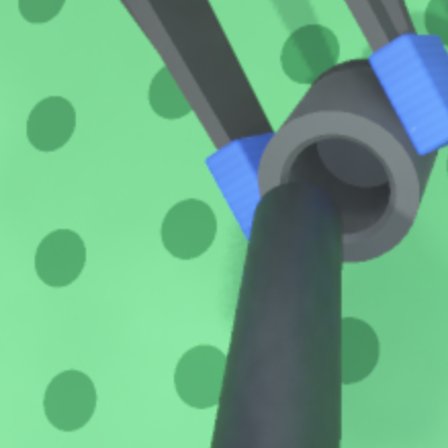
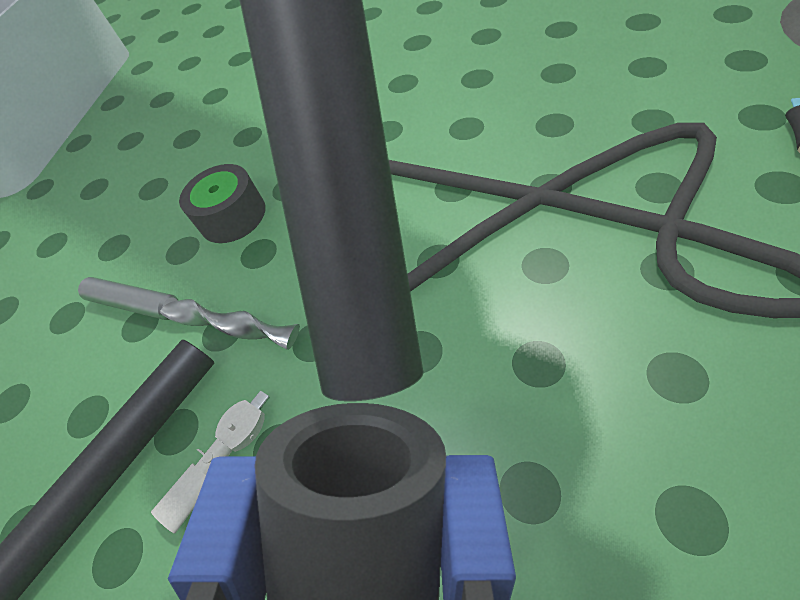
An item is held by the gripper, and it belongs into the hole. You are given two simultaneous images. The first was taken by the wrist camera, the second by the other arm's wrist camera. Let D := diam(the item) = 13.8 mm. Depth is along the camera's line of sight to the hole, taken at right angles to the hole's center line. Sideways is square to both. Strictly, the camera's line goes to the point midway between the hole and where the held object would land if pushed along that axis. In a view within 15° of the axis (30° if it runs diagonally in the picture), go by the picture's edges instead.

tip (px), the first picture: [297, 223]
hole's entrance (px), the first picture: [337, 190]
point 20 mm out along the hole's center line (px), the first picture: [308, 246]
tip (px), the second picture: [372, 379]
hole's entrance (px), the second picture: [352, 450]
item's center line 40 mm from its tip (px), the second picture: [313, 60]
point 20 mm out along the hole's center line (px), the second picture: [349, 320]
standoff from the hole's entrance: 12.4 mm
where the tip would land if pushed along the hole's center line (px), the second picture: [372, 458]
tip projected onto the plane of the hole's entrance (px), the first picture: [316, 190]

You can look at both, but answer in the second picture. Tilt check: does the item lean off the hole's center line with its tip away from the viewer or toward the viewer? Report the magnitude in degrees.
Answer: toward, 7°

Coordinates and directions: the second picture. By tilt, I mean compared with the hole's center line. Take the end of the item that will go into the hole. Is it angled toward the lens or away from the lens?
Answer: Toward the lens

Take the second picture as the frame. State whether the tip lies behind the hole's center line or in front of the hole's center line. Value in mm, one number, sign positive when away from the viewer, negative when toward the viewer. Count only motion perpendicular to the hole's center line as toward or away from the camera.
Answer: -2.0

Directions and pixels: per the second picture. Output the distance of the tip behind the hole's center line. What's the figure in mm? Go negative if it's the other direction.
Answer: -2.0

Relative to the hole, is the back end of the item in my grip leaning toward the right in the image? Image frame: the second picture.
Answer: No

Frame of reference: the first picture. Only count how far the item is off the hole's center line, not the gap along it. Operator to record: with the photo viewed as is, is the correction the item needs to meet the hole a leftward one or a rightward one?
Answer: Rightward
